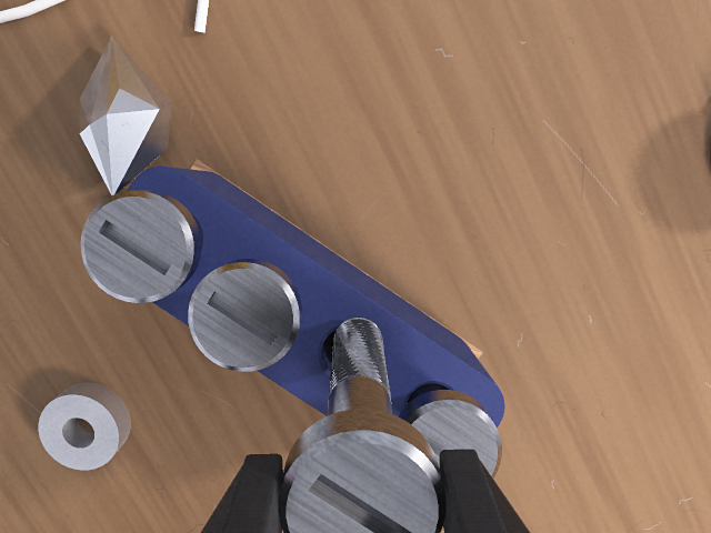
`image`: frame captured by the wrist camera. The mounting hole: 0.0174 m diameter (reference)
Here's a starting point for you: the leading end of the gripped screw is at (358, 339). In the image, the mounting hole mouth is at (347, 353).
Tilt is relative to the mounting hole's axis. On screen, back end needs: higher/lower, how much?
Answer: Higher, 5°

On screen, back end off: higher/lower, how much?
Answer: Lower, 5°

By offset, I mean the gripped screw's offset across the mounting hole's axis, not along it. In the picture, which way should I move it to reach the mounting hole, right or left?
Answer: left

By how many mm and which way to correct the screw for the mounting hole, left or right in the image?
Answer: 3.3 mm left

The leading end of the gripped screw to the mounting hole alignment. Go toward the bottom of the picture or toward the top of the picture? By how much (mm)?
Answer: down, 5.6 mm

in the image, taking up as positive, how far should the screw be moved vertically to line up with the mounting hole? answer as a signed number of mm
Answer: -5.6 mm
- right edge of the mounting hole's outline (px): (374, 353)
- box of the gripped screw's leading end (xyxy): [335, 317, 380, 360]
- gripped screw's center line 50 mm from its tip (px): (359, 404)
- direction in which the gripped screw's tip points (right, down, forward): [0.00, -0.21, 0.98]

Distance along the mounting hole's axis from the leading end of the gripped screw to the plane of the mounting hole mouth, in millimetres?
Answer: Unclear from nearly end-on: probably 0 to 8 mm. A look from the side would help.
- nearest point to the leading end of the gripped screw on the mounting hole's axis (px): (347, 356)
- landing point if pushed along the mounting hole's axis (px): (357, 337)
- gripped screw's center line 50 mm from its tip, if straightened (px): (360, 386)
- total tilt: 5°
